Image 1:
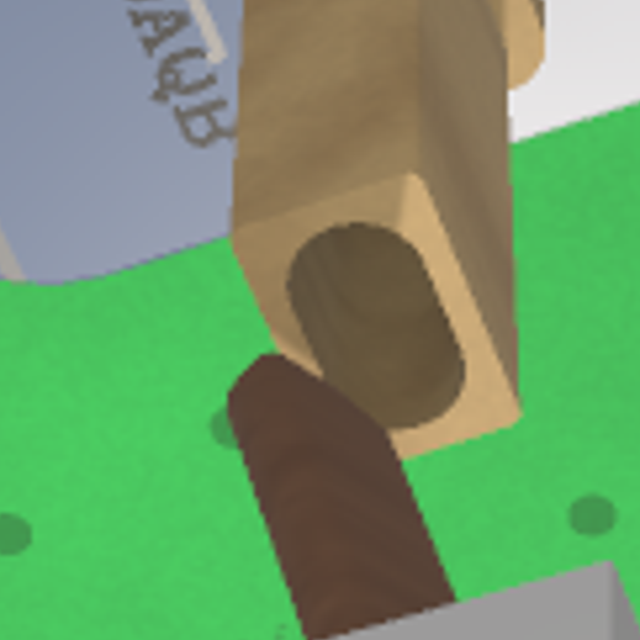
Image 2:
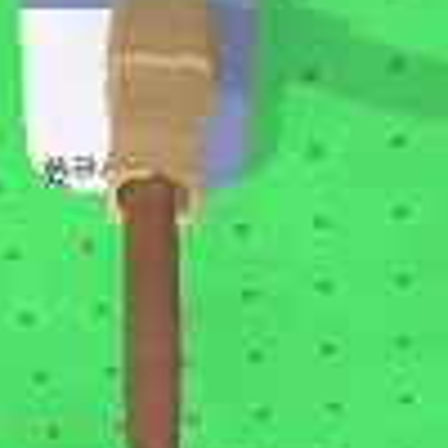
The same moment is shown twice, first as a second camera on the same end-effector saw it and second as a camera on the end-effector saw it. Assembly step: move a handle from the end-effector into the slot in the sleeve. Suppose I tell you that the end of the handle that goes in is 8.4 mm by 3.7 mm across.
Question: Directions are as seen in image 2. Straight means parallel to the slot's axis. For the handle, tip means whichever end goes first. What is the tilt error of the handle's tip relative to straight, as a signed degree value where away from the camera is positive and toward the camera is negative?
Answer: -11.5°
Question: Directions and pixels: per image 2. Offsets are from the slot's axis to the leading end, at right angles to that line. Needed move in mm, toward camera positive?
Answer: -4.0 mm
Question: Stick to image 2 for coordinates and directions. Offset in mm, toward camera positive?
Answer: 4.0 mm
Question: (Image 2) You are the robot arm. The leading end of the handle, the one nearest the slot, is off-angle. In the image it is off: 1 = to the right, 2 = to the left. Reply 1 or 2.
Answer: 2
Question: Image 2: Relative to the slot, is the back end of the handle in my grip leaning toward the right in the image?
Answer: Yes
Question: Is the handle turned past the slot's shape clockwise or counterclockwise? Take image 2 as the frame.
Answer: counterclockwise
